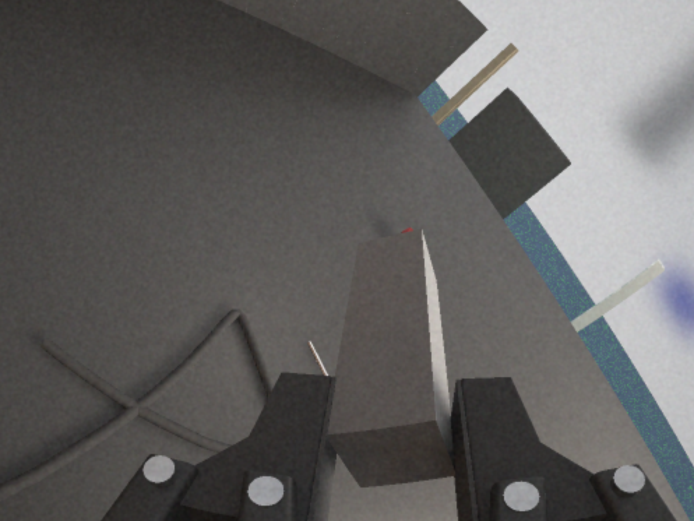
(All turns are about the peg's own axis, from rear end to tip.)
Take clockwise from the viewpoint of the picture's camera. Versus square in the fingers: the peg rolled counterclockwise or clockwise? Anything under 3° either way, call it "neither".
counterclockwise
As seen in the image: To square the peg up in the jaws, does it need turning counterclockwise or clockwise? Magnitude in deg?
clockwise, 16°
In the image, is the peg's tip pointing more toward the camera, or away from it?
away
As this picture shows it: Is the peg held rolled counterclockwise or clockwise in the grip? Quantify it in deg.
counterclockwise, 16°
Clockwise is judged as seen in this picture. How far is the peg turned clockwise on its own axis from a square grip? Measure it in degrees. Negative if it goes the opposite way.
-16
